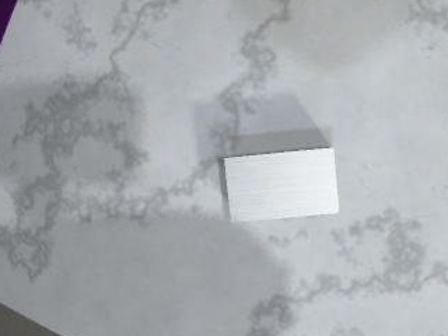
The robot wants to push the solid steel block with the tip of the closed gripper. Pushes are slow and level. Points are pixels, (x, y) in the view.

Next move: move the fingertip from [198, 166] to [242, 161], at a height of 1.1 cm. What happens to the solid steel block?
It slides, and turns clockwise by about 10° (seen from above).
